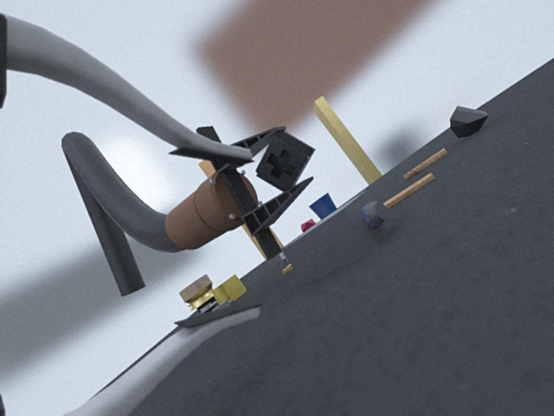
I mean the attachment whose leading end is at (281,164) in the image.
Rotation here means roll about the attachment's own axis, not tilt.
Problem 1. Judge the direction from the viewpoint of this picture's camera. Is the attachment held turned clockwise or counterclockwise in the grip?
Counterclockwise
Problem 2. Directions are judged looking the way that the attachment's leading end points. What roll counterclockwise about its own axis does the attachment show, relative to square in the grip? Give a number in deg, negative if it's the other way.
-30
